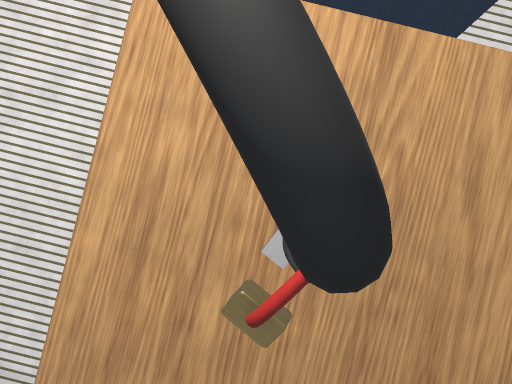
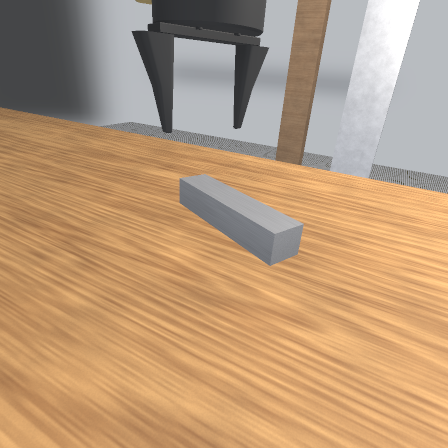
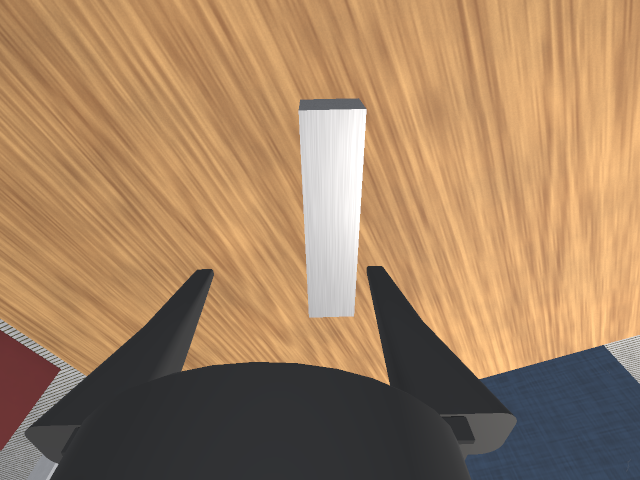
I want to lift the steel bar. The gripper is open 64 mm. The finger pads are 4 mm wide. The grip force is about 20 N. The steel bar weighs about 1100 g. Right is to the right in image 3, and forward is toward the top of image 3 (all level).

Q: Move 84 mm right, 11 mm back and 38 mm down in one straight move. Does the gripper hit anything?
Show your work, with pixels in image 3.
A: Path of the gripper's tip: (290, 270) to (449, 239)
Height above the table: 88 mm to 50 mm
Nothing is in the way.
Answer: No.
